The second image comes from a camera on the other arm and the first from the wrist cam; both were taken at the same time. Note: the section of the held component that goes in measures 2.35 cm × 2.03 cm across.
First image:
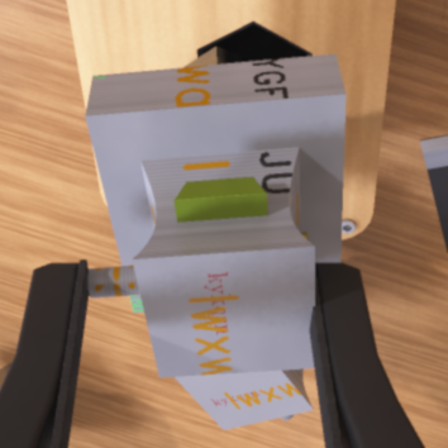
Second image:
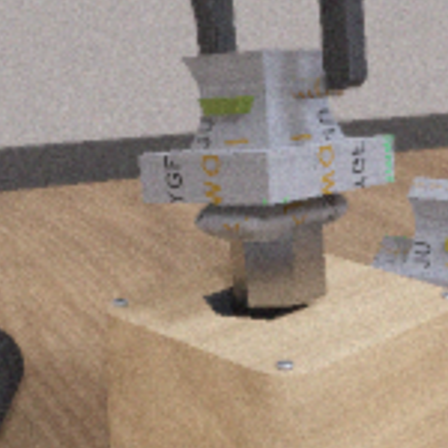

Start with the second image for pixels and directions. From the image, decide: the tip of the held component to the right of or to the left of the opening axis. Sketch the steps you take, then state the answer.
Tip at (280, 298), opening at (255, 301)
Gap along the axis ≈ 2.2 mm
Pushed straight in, it lands at (280, 306)
Its miss has a component of 25.0 px to the right
Scale that way ≈ 4.04 px/mm
Offset = 25.0 / 4.04 = 6.2 mm
=> right
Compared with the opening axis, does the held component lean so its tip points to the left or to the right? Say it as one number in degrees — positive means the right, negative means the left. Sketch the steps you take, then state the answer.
Tip at (280, 298)
50 mm back along its center line: (264, 93)
If it were straight, that would be at (285, 95)
The difference has a component of 20.8 px to the left
At about 4.26 px/mm, that's 20.8 / 4.26 = 4.9 mm
Its rear end leans asin(4.9 / 50) = 6° that way, so its tip points to the right
=> 6
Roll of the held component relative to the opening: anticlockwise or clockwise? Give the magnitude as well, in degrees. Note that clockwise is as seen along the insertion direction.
2 deg anticlockwise
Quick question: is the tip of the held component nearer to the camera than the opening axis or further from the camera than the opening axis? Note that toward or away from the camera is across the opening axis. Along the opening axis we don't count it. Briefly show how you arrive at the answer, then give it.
The second image: tip at (280, 298), opening at (255, 301)
The first image: tip at (221, 92), opening at (254, 80)
Let g be the gap along the axis, d the offset away from the second image's camera, and s the offset to the right in the second image
s ≈ 6.2 mm
In the second image it looks 1.0 mm out along the axis: 0.94 g + 0.35 d = 1.0
In the first image it looks -6.1 mm across the axis (right is positive): 0.82 d - 0.57 s = -6.1
Solving: g = 2.2 mm, d = -3.1 mm
=> nearer
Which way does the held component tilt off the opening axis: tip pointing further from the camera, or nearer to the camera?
nearer
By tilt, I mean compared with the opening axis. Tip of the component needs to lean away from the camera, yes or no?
Yes
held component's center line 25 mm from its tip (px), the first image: (224, 170)
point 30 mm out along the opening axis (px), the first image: (232, 167)
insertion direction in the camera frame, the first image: [0.19, -0.62, 0.76]
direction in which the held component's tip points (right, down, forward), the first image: [0.00, -0.66, 0.75]
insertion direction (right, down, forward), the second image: [-0.05, 0.95, 0.32]
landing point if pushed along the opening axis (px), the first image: (222, 87)
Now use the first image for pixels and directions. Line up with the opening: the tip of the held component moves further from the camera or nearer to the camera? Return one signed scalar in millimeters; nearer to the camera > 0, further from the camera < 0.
3.5
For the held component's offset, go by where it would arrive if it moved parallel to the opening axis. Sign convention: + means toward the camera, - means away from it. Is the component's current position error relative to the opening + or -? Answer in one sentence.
The error is -.
